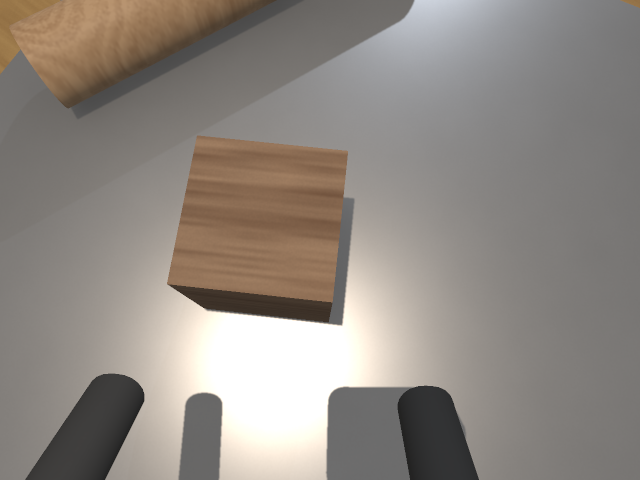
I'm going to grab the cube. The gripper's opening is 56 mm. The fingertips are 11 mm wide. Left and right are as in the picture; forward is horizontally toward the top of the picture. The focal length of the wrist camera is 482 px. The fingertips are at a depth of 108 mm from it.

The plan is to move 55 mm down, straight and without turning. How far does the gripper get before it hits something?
All the way
